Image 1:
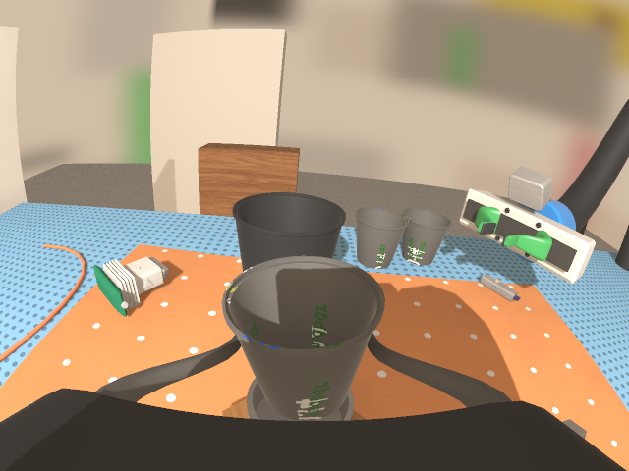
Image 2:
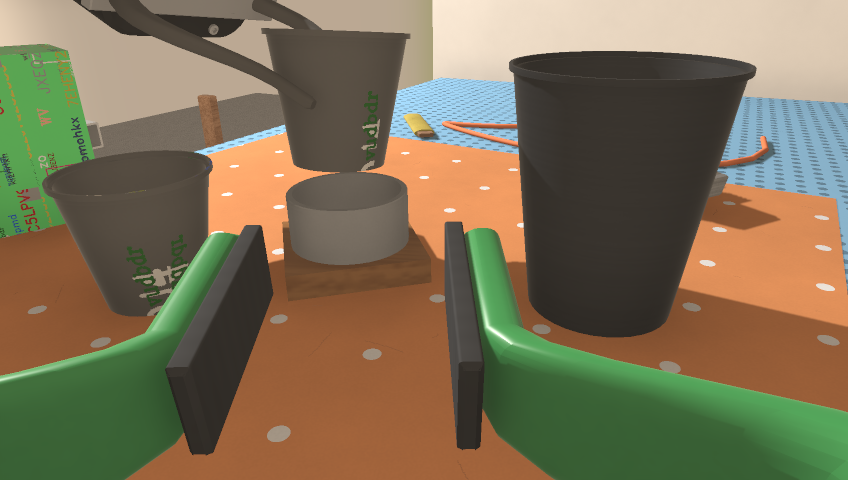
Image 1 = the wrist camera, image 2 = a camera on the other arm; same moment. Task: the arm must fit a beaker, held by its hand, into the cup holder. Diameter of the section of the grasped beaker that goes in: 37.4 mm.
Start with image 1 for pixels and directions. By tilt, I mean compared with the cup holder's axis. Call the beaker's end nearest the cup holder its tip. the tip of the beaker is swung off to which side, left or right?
right
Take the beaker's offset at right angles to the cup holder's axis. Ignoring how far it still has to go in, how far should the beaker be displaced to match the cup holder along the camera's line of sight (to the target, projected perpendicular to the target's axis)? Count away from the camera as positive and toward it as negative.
+2.0 mm
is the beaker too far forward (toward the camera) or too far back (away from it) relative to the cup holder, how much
too far forward, 2.0 mm
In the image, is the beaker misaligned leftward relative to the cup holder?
No
